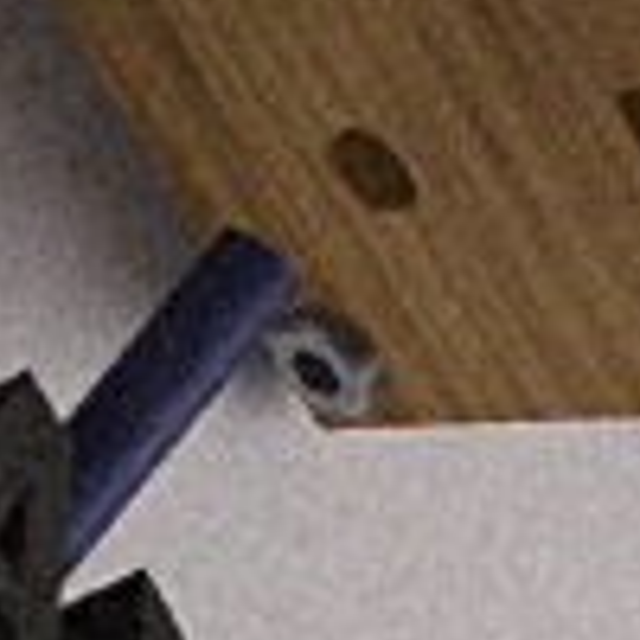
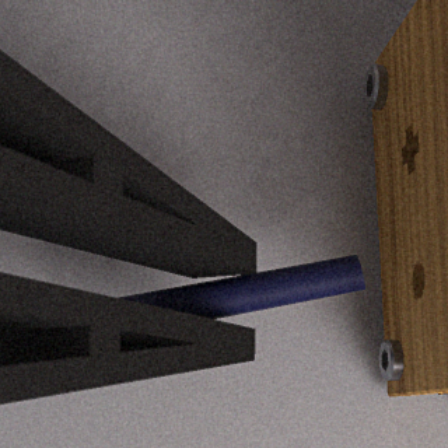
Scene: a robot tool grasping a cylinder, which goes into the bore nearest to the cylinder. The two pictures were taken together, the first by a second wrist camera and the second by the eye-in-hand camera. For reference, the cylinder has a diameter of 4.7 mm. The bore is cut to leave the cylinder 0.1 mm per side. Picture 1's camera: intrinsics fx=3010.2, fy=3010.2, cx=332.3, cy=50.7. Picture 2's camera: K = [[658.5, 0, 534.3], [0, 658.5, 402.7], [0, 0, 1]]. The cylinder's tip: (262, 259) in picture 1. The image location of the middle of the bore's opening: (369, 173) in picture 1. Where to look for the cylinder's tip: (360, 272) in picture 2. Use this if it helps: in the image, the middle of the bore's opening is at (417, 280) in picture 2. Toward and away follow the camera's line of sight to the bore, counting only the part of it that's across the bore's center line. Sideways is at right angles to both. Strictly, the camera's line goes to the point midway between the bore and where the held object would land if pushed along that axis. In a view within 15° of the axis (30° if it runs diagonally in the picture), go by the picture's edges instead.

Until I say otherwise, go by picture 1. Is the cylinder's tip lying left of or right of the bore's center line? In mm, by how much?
Left, 0.8 mm
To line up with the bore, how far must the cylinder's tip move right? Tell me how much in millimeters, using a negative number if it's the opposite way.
+0.8
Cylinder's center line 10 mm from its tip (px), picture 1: (129, 421)
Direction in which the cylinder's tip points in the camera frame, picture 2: [0.92, -0.25, 0.30]
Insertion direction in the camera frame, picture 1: [0.57, -0.56, 0.60]
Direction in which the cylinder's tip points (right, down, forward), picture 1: [0.60, -0.72, 0.34]
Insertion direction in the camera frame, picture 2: [0.85, -0.05, 0.52]
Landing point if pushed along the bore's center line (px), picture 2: (416, 275)
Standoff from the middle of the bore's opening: 7.9 mm
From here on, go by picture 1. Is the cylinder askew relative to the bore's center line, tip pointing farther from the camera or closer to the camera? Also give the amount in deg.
Closer, 17 degrees
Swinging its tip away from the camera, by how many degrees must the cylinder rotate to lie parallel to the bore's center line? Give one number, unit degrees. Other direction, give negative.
+17
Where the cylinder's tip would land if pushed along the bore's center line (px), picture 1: (358, 161)
